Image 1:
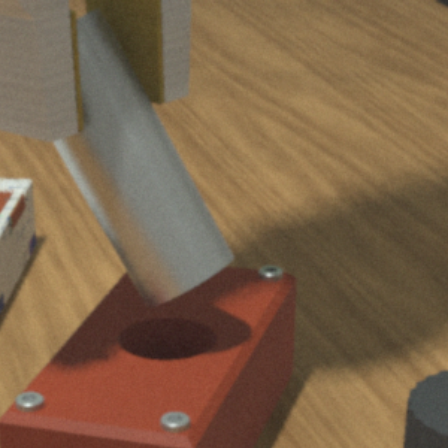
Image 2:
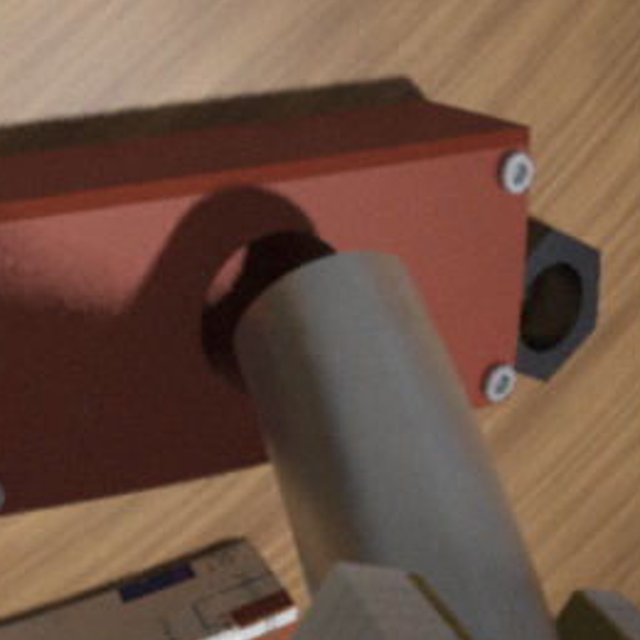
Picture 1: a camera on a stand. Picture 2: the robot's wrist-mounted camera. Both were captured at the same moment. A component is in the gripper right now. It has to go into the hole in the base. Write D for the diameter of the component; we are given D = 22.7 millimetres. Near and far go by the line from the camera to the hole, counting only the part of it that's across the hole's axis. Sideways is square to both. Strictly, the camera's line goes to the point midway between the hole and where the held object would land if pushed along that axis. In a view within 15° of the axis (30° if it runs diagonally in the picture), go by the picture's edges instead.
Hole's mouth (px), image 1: (167, 338)
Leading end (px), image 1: (189, 281)
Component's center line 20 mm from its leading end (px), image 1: (145, 201)
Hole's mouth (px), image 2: (278, 315)
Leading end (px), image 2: (324, 316)
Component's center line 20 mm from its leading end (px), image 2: (381, 465)
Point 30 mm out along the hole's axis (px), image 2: (399, 411)
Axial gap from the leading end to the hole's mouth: 0.014 m
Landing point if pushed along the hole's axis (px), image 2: (272, 279)
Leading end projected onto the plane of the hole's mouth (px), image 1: (190, 339)
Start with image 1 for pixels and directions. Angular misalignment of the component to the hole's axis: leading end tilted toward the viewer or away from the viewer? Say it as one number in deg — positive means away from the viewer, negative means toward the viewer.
-14
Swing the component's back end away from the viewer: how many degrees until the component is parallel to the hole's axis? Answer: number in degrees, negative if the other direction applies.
-14
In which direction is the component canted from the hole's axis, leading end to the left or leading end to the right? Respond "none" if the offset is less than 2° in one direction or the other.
Right
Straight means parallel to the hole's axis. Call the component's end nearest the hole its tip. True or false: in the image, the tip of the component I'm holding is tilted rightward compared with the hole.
True
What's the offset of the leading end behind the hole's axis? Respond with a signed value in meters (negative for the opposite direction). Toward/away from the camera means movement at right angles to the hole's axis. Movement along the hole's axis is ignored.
-0.001
